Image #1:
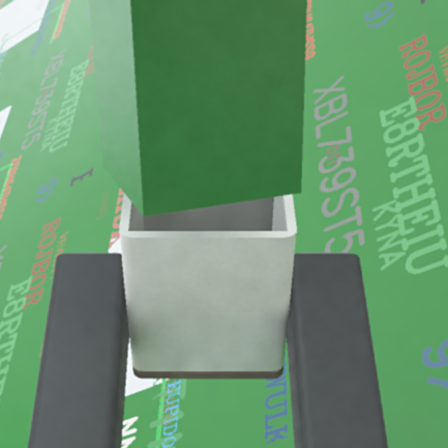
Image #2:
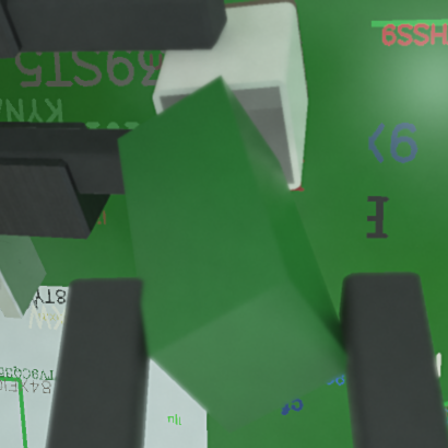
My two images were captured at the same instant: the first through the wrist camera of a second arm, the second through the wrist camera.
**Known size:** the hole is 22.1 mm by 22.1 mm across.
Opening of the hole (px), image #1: (207, 184)
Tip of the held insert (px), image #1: (197, 179)
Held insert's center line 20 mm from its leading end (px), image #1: (192, 31)
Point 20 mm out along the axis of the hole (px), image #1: (207, 59)
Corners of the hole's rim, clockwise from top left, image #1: (138, 143), (277, 143), (287, 231), (128, 231)
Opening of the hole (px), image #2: (229, 141)
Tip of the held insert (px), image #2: (200, 150)
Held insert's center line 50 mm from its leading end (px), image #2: (251, 340)
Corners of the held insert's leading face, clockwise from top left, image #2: (117, 139), (221, 74), (279, 161), (183, 217)
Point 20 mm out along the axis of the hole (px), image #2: (216, 211)
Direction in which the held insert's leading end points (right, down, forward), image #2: [-0.19, -0.68, 0.71]
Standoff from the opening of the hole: 4 mm
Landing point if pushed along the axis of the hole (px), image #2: (203, 136)
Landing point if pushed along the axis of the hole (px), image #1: (197, 203)
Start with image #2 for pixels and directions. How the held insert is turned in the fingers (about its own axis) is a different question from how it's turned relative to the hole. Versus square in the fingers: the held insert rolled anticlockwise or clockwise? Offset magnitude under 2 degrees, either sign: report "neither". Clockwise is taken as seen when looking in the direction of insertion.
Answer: Anticlockwise
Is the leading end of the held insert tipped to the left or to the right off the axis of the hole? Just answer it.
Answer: Left
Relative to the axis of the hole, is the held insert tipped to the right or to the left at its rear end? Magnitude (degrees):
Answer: Right, 15 degrees
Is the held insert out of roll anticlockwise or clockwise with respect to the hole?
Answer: Anticlockwise
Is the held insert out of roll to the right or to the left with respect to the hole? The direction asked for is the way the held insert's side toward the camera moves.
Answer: Left
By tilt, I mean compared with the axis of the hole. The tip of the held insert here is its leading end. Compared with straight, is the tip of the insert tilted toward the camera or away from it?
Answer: The tip is tilted 7° away from the camera.
